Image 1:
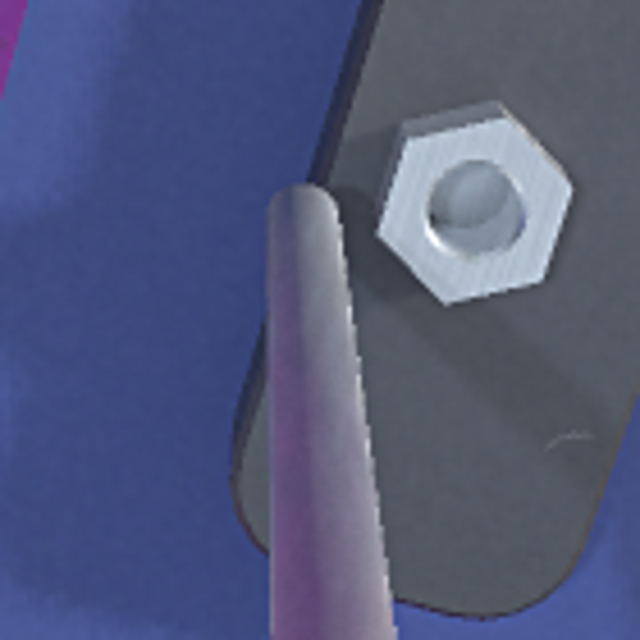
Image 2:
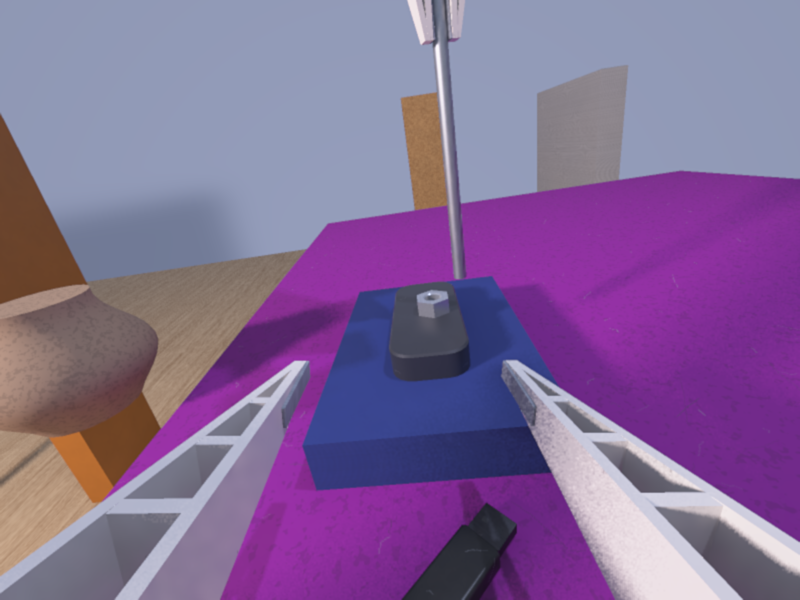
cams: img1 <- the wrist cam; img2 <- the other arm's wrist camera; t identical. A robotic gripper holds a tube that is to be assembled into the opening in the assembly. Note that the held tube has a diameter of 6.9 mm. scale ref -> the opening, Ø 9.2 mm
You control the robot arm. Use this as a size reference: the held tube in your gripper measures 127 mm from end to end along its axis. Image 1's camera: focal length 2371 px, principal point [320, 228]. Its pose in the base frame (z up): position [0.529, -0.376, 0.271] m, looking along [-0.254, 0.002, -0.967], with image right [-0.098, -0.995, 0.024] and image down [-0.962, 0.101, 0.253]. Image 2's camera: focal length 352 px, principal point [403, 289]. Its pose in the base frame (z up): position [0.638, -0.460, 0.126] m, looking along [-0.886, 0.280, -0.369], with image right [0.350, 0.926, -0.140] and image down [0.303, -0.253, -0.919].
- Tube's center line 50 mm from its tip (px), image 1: [314, 386]
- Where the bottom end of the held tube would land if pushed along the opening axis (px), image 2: [461, 290]
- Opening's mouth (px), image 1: [474, 211]
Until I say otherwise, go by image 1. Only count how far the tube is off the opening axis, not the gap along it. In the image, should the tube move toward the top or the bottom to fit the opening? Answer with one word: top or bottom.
bottom
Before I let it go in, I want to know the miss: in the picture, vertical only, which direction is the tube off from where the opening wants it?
Up
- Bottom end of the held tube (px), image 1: [301, 219]
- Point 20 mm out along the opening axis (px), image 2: [428, 262]
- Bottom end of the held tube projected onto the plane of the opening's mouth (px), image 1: [300, 198]
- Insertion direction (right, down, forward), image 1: [-0.02, -0.25, 0.97]
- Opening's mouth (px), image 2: [432, 296]
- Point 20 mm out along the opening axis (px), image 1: [494, 266]
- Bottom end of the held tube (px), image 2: [460, 276]
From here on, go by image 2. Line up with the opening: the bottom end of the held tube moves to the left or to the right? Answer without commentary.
Left
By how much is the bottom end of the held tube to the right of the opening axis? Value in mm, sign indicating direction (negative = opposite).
17
